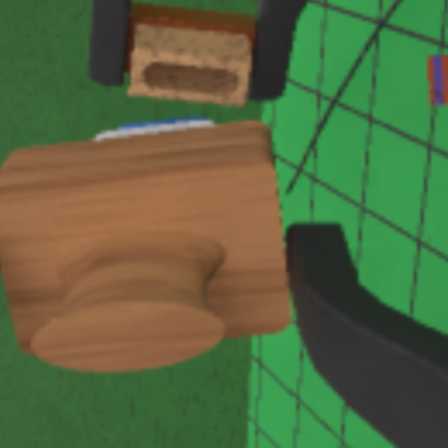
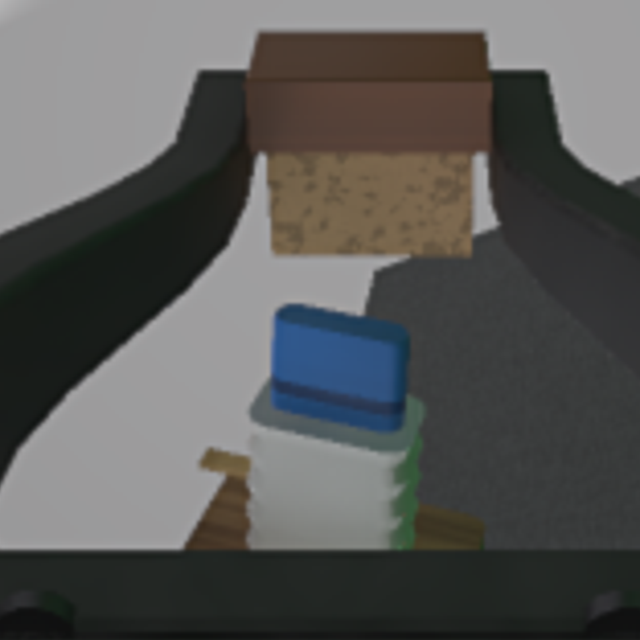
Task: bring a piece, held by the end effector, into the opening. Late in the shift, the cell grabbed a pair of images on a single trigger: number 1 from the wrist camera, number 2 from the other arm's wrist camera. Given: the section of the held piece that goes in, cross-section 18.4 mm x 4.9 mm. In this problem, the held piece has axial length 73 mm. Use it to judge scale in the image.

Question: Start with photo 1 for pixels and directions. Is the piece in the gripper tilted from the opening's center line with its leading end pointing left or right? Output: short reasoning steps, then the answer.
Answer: Leading end at (164, 132)
50 mm back along its center line: (142, 253)
If it were straight, that would be at (161, 280)
The difference has a component of 18.1 px left
At about 7.03 px/mm, that's 18.1 / 7.03 = 2.6 mm
Its rear end leans asin(2.6 / 50) = 3° that way, so its leading end points right
Final answer: Right
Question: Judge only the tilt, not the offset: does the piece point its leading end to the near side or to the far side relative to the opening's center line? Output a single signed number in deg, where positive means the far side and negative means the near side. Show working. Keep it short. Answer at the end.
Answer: If it were straight, the piece would be seen about 25° from end-on
It's seen about 20° from end-on
Its rear end leans 25 - 20 = 5° to the near side, so its leading end points to the far side
Final answer: 5
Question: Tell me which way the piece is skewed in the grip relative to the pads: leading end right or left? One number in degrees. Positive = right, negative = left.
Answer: 3
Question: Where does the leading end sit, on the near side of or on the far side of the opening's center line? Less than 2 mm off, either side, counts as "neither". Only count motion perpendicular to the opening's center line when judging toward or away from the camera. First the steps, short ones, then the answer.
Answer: Photo 1: leading end at (164, 132), opening at (190, 79)
Photo 2: leading end at (341, 322), opening at (373, 235)
Let g be the gap along the axis, d the offset away from photo 1's camera, and s the offset to the right in photo 1
s ≈ -5.0 mm
In photo 1 it looks 9.6 mm out along the axis: 0.38 g + 0.93 d + 0.03 s = 9.6
In photo 2 it looks 11.0 mm out along the axis: 0.83 g - 0.56 d + 0.09 s = 11.0
Solving: g = 16.4 mm, d = 3.8 mm
Final answer: Far side
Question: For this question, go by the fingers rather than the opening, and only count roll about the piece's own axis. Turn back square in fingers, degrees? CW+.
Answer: +8°
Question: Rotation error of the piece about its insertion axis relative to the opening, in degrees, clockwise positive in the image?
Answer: -15
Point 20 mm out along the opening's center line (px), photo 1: (191, 121)
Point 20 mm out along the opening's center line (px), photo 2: (375, 366)
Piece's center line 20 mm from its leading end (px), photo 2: (335, 447)
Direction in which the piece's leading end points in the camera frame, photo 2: [0.06, -0.91, -0.41]
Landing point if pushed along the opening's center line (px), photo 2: (337, 215)
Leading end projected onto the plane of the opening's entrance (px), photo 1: (165, 97)
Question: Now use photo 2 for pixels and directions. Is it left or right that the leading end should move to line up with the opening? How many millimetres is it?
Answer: Right, 4.2 mm
